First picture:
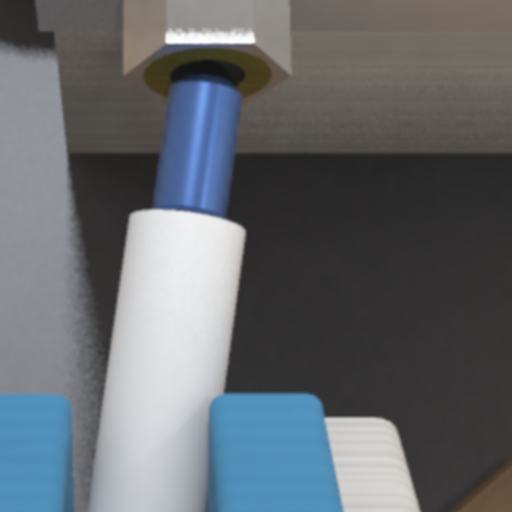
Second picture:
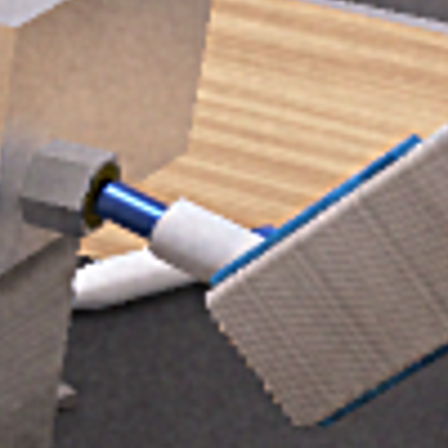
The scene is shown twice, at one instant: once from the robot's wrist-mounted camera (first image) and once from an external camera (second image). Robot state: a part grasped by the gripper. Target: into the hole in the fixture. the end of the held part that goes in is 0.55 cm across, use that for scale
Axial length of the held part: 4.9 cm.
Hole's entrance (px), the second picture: [101, 196]
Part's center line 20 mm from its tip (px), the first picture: [170, 343]
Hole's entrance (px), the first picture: [207, 75]
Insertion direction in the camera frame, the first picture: [0.00, -0.96, 0.29]
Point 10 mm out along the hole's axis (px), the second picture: [167, 211]
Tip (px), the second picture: [104, 196]
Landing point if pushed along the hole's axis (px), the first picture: [207, 75]
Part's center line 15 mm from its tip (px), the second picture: [193, 240]
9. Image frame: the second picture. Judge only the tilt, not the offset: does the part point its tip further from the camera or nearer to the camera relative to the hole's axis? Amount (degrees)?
Further, 4°
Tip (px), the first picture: [207, 82]
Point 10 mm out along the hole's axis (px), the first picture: [209, 199]
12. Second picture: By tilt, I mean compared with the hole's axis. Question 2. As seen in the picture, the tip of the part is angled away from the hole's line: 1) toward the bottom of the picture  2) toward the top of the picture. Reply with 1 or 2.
2
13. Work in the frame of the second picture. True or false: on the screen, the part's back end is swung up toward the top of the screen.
False
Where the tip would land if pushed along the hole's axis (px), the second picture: [101, 195]
